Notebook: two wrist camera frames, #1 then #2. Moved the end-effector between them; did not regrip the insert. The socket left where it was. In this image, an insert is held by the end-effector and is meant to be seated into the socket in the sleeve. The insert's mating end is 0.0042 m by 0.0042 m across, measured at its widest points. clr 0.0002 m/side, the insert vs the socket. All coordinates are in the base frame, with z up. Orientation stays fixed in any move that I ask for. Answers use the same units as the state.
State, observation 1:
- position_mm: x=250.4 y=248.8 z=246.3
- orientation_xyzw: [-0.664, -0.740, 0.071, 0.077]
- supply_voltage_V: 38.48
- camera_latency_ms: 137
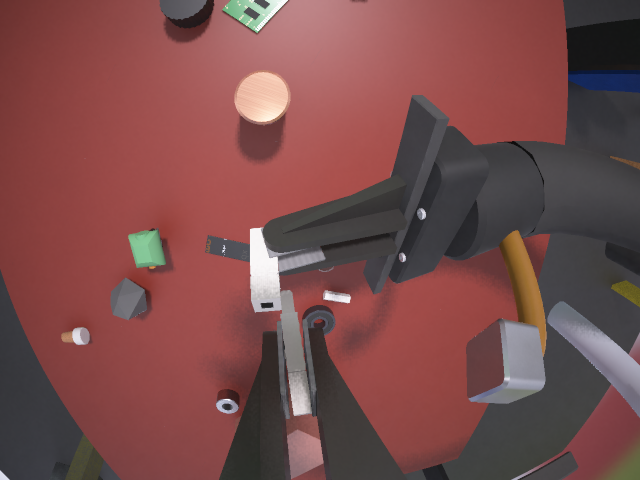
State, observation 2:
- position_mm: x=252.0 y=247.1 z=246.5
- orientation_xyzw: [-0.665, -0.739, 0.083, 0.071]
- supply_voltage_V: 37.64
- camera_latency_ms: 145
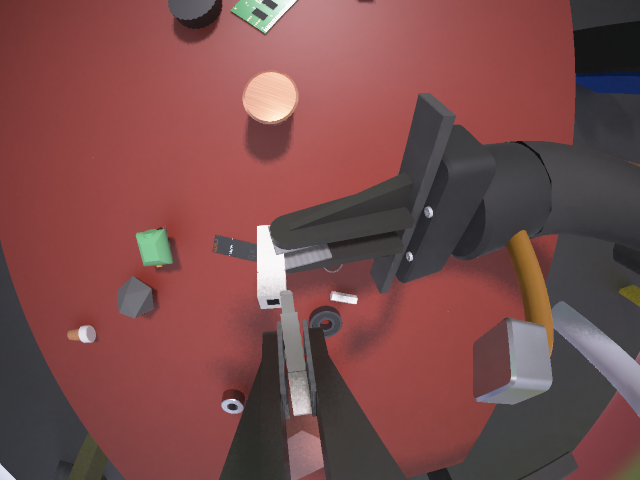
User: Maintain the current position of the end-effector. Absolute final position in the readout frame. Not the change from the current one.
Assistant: x=252.0 y=247.1 z=246.5

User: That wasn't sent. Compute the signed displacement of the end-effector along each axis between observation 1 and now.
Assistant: x=1.6 y=-1.7 z=0.2
